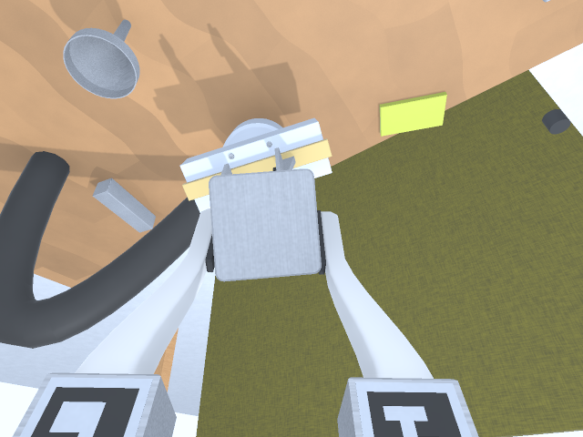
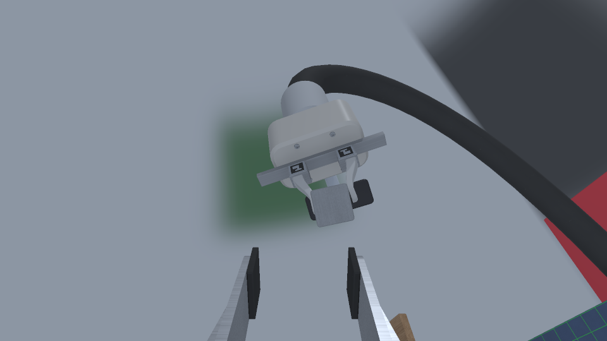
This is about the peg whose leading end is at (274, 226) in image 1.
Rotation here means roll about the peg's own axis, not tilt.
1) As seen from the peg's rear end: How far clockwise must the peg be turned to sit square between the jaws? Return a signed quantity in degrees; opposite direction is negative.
6
